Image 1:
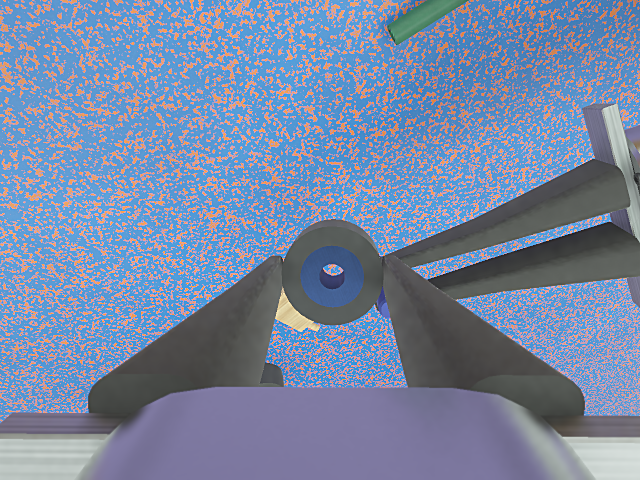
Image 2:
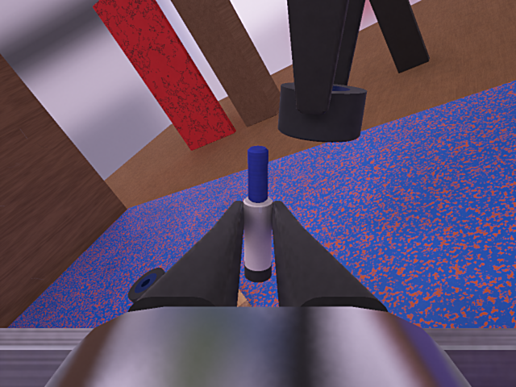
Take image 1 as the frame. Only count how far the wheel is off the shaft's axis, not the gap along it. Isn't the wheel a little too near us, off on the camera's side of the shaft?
Yes

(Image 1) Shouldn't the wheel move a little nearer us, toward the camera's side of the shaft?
No

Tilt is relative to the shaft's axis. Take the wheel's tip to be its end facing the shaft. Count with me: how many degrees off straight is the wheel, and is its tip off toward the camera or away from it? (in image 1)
2.8 degrees, away from the camera.

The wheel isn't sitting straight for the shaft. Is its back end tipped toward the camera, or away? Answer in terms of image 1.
Toward

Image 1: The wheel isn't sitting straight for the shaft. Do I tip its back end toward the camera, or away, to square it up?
Away

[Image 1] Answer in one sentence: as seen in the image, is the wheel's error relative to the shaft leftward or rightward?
Its error is leftward.

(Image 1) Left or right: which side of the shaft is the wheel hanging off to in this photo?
left
